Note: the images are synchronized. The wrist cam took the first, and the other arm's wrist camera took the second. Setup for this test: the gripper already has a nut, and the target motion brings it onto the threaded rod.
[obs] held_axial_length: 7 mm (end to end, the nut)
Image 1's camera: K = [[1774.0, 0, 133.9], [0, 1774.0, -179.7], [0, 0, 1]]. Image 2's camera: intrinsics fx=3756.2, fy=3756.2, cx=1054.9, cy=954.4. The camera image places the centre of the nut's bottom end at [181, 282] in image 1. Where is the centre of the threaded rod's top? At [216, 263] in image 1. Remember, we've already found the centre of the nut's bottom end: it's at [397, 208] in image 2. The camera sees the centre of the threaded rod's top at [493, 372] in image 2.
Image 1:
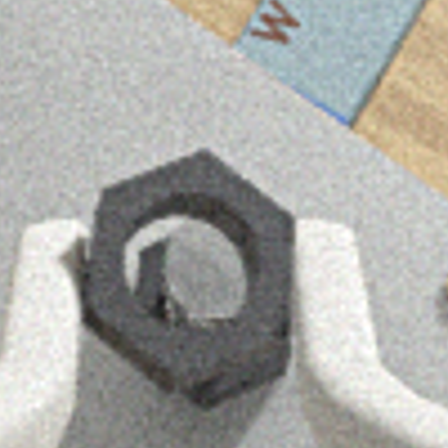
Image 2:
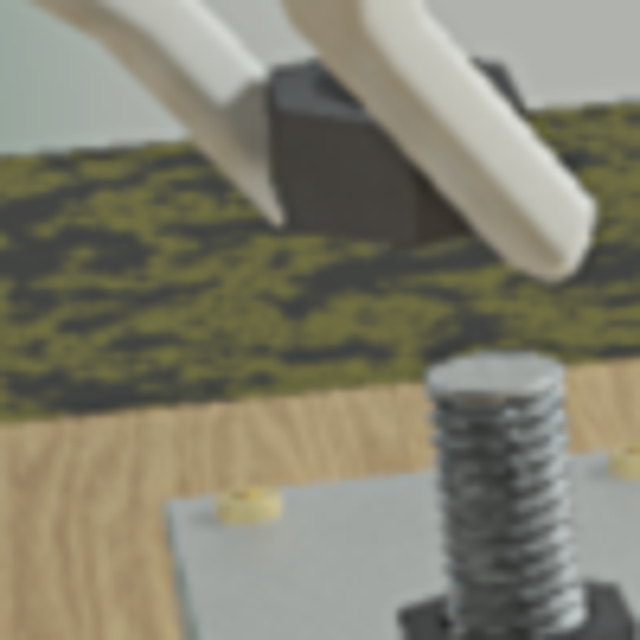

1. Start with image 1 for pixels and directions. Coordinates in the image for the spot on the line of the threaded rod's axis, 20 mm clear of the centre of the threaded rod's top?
[220, 191]
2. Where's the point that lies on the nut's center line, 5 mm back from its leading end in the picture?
[189, 266]
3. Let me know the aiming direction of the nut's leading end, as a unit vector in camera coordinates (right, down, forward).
[-0.09, 0.44, 0.89]
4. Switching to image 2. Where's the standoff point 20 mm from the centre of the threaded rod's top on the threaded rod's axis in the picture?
[457, 7]
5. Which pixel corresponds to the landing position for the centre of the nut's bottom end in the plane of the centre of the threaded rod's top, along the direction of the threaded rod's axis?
[416, 380]
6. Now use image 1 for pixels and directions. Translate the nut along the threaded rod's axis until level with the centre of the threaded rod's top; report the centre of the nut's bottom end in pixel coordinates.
[181, 311]
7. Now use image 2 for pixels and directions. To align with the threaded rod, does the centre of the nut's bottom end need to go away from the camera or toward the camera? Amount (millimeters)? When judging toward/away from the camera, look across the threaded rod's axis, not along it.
0.5 mm away
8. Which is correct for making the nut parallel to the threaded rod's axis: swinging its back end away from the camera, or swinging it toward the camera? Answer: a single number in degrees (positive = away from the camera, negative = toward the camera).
5
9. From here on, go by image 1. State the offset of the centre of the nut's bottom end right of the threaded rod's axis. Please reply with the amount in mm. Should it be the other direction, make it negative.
-2.6
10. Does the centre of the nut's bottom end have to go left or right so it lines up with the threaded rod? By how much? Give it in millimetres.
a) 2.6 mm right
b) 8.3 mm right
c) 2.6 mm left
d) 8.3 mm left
a
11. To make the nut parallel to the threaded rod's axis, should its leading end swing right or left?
Right
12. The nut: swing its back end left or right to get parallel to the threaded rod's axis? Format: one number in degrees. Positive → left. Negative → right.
7
